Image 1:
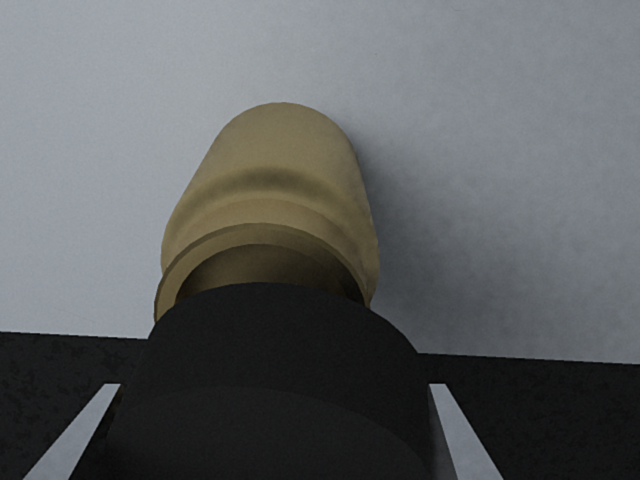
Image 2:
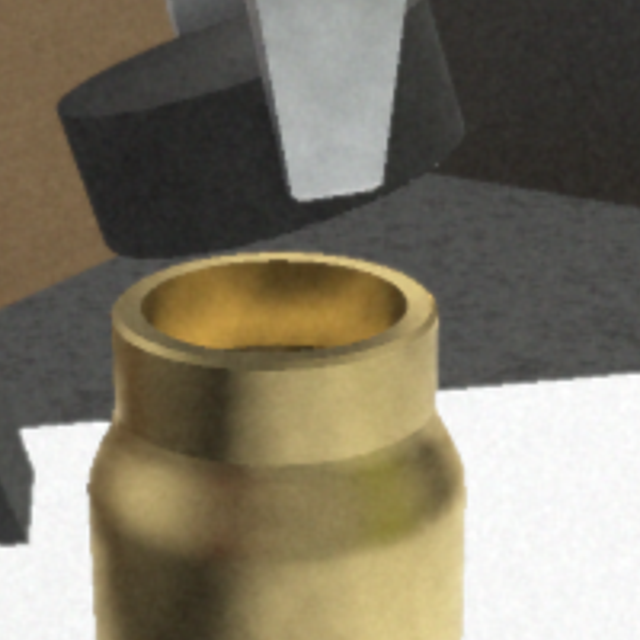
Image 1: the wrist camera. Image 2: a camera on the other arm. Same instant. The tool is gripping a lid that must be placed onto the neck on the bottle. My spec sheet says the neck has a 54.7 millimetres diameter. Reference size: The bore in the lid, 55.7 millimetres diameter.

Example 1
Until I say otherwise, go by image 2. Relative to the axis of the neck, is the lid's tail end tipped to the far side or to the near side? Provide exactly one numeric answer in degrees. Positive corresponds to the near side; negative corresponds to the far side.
-2
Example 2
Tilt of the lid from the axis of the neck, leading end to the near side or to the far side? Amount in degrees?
2 degrees to the near side
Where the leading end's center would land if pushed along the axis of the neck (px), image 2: (285, 316)
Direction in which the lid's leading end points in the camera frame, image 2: [0.30, 0.90, 0.31]
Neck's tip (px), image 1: (262, 324)
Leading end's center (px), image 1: (284, 381)
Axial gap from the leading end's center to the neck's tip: 23 mm
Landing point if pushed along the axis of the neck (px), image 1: (288, 324)
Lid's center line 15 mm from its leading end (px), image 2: (255, 95)
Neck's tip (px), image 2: (274, 303)
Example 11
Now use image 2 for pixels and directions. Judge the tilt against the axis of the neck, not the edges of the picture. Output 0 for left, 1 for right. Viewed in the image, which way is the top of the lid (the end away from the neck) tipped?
0
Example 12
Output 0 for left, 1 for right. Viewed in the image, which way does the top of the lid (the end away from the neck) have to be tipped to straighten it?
1
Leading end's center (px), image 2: (284, 183)
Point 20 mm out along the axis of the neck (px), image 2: (273, 188)
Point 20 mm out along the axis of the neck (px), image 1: (255, 374)
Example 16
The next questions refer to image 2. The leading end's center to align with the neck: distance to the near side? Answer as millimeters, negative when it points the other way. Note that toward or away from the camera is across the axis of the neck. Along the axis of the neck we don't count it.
-6
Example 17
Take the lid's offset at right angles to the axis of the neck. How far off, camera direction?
6 mm too close to the camera.
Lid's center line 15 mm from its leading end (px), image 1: (273, 444)
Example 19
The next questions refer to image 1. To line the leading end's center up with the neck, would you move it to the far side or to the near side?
Far side
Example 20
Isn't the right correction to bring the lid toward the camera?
No
